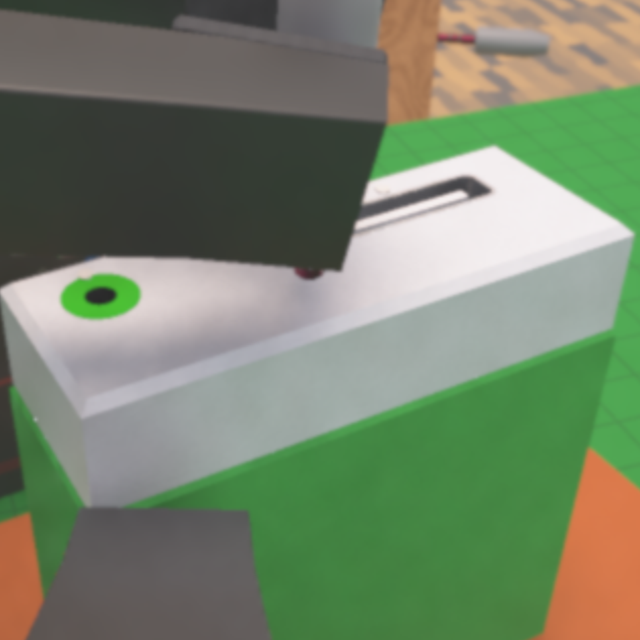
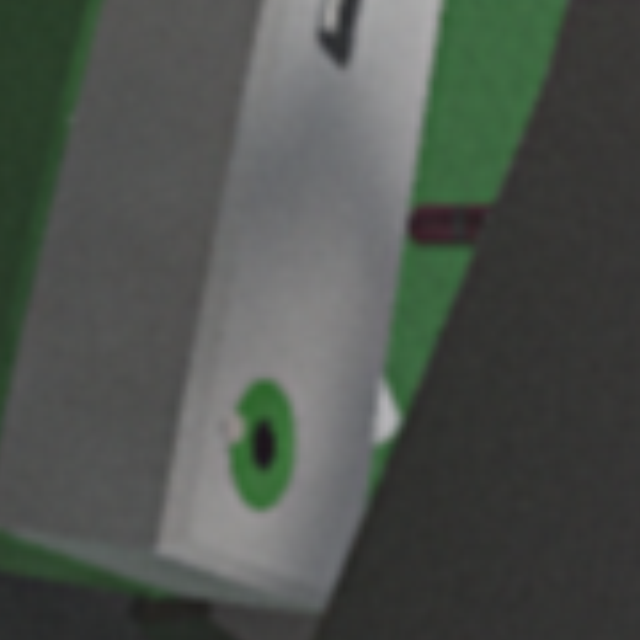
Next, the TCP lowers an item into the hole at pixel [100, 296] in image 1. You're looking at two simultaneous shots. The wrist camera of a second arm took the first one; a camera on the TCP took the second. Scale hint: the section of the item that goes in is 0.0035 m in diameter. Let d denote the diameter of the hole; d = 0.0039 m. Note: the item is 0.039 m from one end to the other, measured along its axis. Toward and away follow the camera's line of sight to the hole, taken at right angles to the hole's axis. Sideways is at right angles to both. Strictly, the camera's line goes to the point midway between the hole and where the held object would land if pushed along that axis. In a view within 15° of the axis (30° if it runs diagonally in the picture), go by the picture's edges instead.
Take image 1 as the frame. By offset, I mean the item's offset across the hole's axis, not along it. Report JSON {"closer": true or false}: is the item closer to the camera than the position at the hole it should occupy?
{"closer": true}
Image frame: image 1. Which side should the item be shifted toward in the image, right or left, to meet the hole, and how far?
Left, 24.0 mm
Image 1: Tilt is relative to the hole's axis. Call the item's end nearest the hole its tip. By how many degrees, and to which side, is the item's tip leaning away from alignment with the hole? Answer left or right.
2 degrees, left
